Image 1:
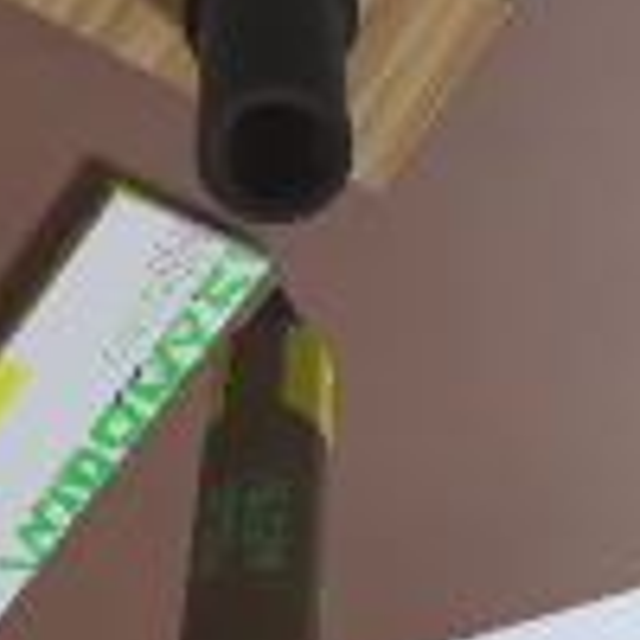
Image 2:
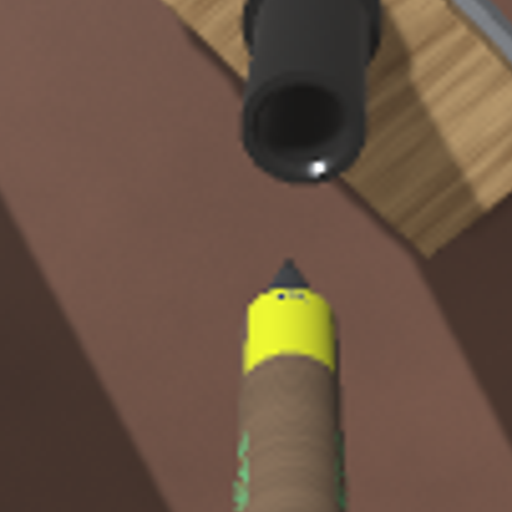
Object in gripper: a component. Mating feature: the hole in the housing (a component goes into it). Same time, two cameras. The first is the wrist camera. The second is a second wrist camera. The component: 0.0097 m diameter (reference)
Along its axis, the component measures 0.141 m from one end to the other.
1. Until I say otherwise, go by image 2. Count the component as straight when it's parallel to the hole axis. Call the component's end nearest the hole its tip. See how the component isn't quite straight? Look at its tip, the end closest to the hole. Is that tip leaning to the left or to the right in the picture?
Left
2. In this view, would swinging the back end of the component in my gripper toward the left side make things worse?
No
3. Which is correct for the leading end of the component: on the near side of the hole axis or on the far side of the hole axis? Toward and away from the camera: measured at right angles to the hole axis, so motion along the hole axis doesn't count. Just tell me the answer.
Far side
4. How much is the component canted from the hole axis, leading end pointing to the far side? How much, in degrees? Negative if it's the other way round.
-1
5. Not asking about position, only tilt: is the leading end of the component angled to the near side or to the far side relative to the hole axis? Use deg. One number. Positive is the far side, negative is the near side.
-1
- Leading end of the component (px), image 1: (278, 290)
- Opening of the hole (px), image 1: (274, 155)
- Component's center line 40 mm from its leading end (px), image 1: (256, 580)
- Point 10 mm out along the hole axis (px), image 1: (275, 204)
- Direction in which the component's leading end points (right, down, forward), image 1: [0.07, -0.44, 0.89]
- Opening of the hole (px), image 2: (303, 128)
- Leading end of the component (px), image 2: (288, 263)
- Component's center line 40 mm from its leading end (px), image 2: (291, 496)
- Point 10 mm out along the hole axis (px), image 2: (300, 165)
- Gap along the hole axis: 29 mm
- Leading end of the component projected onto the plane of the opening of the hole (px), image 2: (299, 143)
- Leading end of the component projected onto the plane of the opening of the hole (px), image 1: (273, 136)
